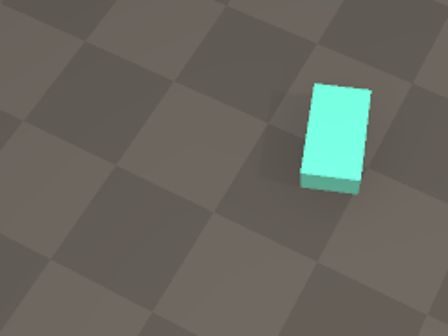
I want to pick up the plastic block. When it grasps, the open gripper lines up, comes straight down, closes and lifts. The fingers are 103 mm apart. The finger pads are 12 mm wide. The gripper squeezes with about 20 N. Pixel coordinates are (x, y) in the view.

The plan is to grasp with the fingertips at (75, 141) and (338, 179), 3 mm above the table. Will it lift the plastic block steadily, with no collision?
No.
